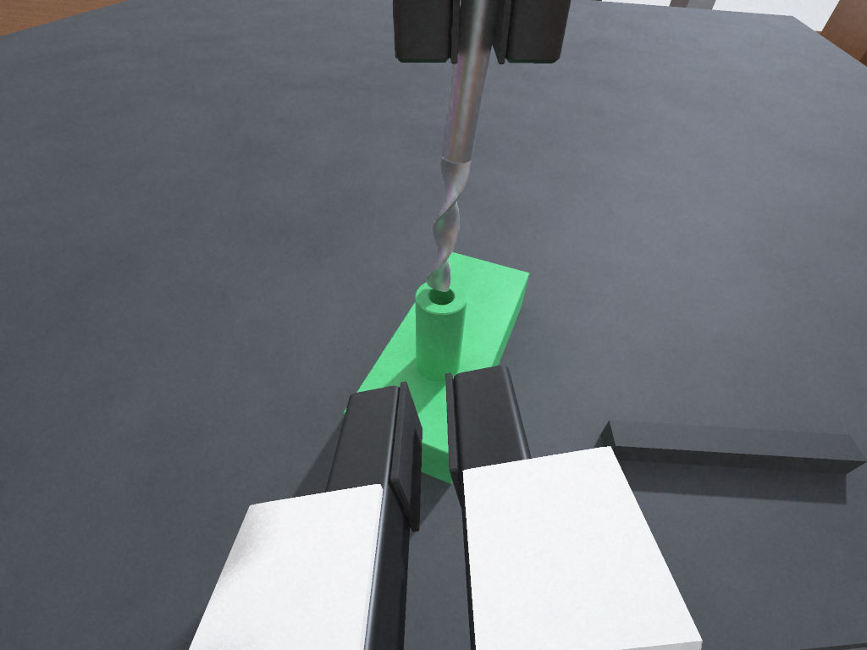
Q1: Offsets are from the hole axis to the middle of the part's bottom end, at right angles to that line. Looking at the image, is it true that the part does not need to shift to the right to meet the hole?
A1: No
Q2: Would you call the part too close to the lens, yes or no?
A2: No
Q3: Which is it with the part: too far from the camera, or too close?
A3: Too far from the camera, 3 mm.
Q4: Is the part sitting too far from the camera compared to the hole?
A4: Yes
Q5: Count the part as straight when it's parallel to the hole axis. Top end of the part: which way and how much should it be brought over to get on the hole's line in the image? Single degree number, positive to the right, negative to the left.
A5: -5°
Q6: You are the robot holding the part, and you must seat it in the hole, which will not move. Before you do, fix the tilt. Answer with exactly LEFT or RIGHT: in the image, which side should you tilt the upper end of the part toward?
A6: LEFT
